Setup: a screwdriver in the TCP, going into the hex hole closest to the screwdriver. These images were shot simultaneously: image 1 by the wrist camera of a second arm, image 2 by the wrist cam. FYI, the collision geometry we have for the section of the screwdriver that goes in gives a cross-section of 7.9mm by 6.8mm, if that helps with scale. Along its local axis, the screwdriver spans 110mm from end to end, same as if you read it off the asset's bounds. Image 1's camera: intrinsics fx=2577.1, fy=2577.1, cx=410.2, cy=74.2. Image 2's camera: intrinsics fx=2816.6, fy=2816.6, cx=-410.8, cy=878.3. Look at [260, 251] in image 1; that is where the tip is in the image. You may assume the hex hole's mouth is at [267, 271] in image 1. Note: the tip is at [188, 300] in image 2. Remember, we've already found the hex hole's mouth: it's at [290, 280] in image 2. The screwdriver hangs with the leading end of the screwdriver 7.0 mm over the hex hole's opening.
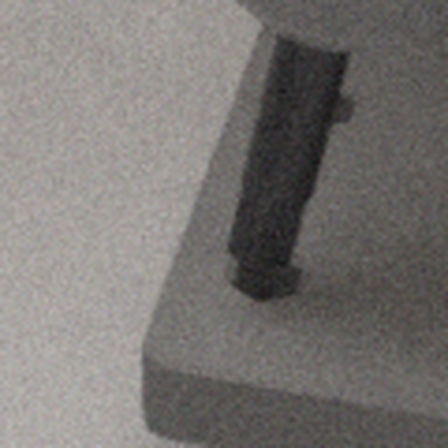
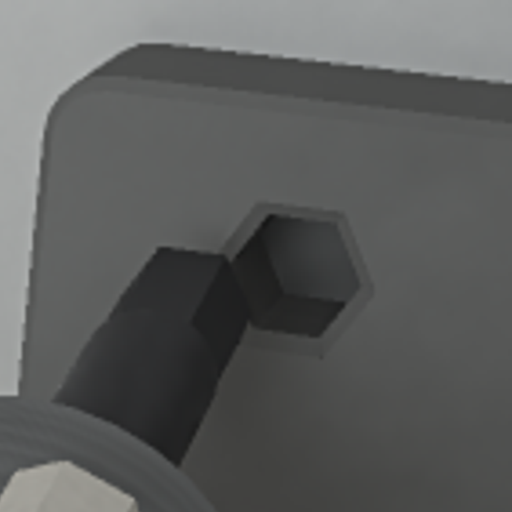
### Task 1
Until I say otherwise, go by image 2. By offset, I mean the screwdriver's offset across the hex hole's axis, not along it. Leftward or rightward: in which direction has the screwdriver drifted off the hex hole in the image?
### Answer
Leftward

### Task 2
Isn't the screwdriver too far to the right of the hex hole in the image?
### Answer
No

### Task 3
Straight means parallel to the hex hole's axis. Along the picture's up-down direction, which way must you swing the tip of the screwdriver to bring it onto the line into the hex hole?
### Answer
Downward

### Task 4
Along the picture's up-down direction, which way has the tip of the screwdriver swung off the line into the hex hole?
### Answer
Upward

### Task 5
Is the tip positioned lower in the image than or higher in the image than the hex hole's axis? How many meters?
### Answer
0.0000 m

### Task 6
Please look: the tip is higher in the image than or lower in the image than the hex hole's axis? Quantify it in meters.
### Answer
0.0000 m

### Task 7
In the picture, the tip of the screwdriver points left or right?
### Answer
left

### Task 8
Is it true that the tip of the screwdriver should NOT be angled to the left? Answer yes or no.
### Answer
yes
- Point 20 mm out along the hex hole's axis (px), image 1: [271, 133]
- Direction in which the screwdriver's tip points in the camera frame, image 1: [-0.22, 0.77, 0.60]
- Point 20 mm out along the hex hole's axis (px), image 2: [208, 371]
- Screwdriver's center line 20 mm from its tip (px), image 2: [105, 452]
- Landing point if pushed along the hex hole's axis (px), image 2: [217, 271]
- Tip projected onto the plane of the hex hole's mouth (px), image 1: [259, 298]

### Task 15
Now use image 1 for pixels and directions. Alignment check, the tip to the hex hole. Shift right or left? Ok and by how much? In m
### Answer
Right, 0.0008 m

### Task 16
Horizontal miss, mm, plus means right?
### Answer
-0.8 mm
